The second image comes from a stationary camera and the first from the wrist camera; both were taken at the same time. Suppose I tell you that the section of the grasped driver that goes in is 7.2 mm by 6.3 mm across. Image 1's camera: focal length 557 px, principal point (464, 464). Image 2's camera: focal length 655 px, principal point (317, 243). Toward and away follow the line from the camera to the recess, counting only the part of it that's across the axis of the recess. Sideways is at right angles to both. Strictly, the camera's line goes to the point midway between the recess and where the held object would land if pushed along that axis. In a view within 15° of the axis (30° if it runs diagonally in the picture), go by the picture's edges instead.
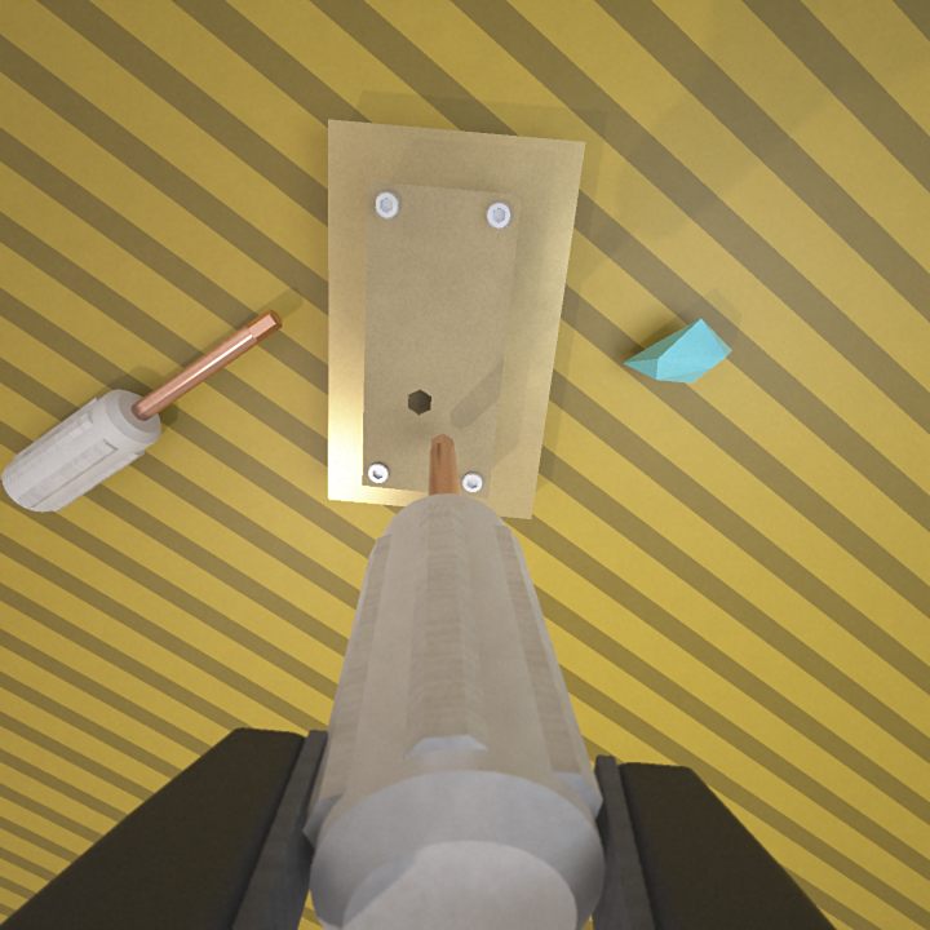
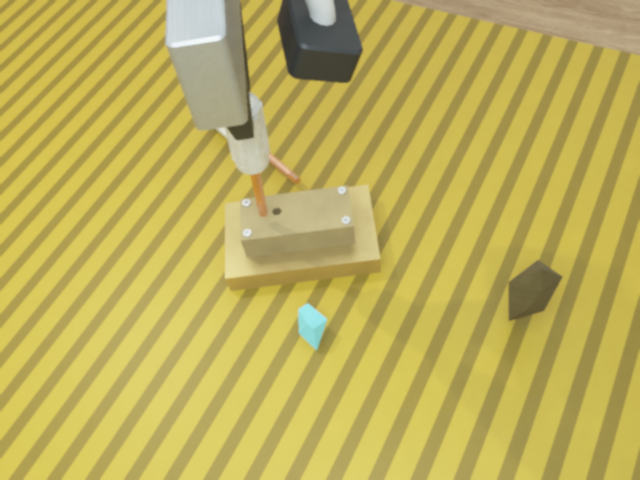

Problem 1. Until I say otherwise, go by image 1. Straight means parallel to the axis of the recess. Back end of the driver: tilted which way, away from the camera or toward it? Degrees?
Toward the camera, 5°
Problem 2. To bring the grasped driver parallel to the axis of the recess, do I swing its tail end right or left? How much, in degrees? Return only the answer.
Left, 4 degrees
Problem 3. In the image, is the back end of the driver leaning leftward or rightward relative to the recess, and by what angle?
Rightward, 4°
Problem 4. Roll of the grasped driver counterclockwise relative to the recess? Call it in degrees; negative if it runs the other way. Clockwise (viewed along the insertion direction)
+2
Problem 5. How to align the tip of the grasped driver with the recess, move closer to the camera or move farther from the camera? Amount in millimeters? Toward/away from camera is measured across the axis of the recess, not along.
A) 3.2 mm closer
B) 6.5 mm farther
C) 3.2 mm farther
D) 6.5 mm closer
D
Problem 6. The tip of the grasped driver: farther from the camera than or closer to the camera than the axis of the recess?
Farther
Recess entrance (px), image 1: (419, 402)
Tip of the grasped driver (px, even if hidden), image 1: (442, 444)
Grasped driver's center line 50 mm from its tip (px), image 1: (444, 512)
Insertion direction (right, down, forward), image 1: [0.05, -0.36, 0.93]
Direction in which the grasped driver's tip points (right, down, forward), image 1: [-0.05, -0.31, 0.95]
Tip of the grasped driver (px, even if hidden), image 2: (263, 213)
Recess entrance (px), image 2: (276, 211)
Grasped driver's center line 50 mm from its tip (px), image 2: (255, 176)
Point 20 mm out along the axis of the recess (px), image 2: (272, 195)
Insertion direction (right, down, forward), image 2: [0.10, 0.56, 0.82]
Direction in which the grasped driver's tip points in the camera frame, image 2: [0.04, 0.49, 0.87]
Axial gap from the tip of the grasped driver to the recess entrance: 10.0 mm
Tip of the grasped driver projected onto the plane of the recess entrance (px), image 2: (265, 221)
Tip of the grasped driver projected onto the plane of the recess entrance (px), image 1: (445, 434)
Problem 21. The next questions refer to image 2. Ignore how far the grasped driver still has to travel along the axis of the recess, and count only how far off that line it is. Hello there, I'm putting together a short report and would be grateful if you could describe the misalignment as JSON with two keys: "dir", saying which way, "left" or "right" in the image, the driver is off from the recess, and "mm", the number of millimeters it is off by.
{"dir": "left", "mm": 10.6}
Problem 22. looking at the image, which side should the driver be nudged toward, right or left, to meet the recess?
right
